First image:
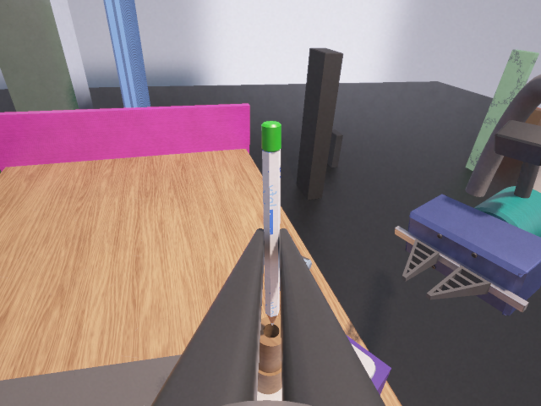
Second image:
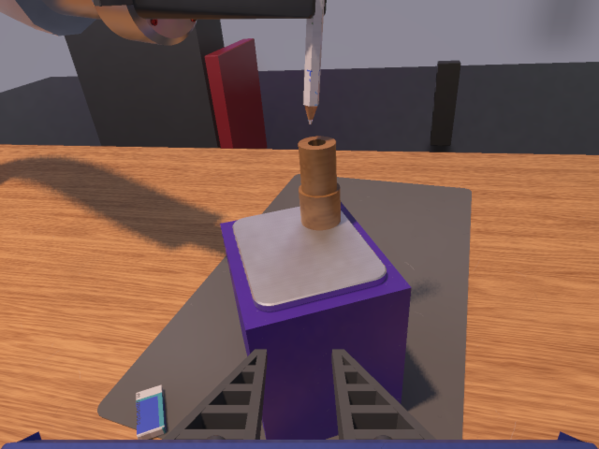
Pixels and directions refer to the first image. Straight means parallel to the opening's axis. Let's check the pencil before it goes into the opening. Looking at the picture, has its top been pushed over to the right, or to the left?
Left
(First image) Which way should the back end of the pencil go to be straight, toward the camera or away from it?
Toward the camera, by 5°.
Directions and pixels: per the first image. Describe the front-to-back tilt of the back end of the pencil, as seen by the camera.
Leaning away from the camera
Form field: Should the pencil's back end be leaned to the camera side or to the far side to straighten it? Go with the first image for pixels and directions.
The back end should be leaned 5° to the camera side.
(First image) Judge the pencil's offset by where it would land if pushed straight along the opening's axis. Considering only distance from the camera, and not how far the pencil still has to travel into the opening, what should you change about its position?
Move it farther from the camera
